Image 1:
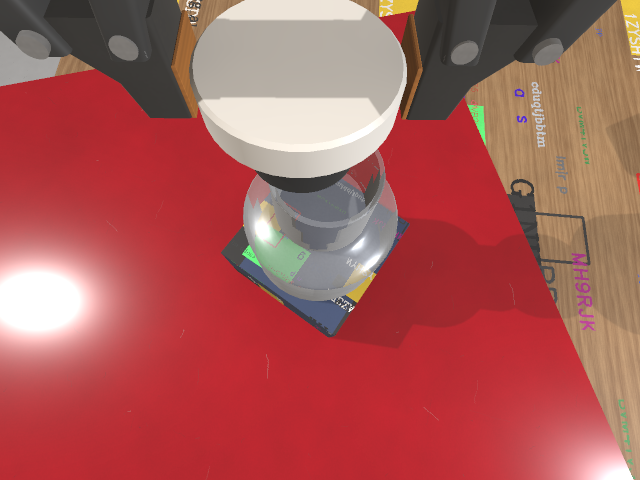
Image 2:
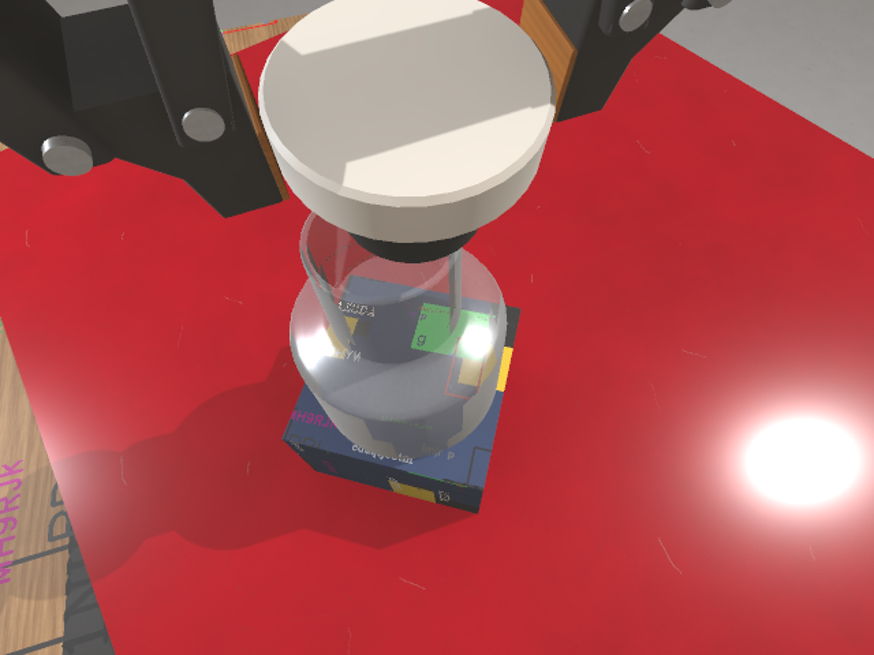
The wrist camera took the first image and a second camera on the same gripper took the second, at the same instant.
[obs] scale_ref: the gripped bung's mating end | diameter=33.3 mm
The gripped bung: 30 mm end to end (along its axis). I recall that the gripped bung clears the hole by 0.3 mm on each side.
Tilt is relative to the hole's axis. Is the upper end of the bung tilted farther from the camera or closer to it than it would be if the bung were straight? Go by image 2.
closer
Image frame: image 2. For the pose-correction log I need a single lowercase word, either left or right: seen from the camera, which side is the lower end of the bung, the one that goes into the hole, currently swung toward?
left
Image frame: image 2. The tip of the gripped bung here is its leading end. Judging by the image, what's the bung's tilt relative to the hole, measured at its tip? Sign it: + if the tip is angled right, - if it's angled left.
-2°
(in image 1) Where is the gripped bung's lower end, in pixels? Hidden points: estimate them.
(302, 146)
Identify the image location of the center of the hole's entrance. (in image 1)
(326, 171)
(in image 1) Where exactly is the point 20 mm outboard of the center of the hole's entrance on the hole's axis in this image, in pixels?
(331, 136)
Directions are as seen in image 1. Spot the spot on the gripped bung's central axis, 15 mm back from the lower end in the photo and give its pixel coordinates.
(300, 109)
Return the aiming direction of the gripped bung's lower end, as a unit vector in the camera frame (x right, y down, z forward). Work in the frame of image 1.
[-0.03, 0.39, 0.92]
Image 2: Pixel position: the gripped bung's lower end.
(412, 199)
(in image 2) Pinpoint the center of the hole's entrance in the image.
(380, 234)
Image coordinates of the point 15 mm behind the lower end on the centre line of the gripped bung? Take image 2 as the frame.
(410, 148)
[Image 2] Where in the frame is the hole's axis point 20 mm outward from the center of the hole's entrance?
(366, 168)
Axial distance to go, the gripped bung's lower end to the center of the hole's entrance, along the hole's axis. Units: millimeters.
11 mm
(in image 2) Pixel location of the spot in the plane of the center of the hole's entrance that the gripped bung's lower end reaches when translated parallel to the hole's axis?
(416, 232)
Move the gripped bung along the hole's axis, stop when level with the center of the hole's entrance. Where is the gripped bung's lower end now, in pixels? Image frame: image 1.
(302, 163)
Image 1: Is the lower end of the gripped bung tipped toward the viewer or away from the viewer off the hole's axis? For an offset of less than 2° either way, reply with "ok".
toward
